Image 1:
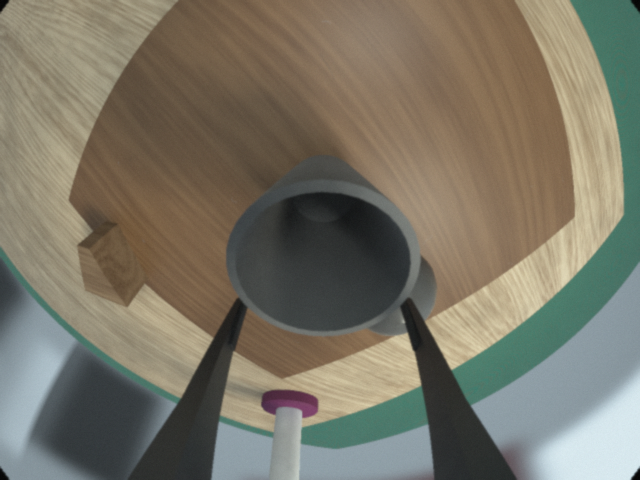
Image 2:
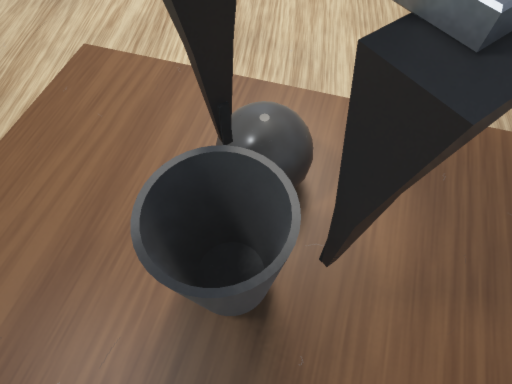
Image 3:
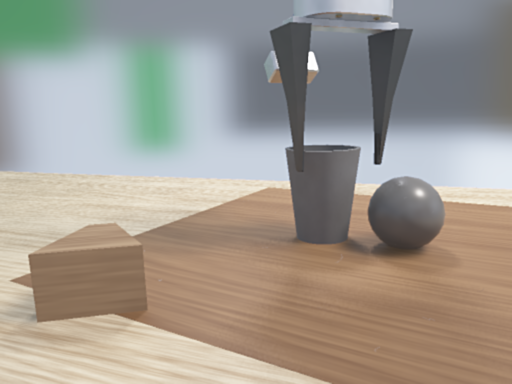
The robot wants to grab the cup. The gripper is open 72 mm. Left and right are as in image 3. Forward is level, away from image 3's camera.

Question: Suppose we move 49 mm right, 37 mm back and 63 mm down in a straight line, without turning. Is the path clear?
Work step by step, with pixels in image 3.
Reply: Path of the gripper's tip: [340, 167] to [411, 252]
Height above the table: 68 mm to 5 mm
After 18 mm, a finger hits the ball at [392, 180].
Answer: No.
